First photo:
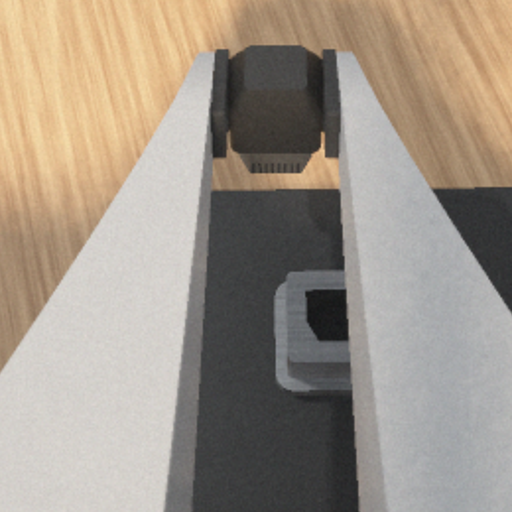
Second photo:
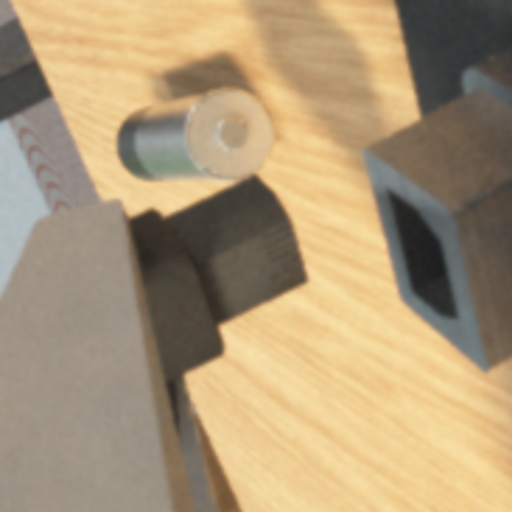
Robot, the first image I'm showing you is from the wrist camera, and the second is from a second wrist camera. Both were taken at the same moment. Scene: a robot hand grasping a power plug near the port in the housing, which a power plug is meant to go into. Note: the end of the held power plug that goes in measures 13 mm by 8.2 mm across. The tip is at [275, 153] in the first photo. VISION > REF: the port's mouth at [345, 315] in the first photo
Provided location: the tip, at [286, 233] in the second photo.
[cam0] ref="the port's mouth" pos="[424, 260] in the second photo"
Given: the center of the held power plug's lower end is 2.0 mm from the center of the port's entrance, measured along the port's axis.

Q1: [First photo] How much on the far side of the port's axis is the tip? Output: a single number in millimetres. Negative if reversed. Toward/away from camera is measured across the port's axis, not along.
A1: +26.5
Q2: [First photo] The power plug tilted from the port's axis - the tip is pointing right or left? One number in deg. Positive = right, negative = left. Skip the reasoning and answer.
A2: +1
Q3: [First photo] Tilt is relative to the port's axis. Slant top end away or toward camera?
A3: toward
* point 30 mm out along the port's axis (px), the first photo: [358, 261]
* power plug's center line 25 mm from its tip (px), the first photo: [275, 81]
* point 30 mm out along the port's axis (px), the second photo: [144, 415]
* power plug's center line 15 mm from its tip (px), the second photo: [167, 290]
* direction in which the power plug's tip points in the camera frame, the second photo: [0.90, -0.42, 0.14]
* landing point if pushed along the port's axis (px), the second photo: [301, 225]
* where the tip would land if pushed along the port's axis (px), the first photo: [275, 157]
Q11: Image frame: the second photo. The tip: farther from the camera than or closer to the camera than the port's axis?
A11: farther
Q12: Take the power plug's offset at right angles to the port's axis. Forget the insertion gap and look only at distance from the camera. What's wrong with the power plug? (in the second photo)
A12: Too far from the camera.
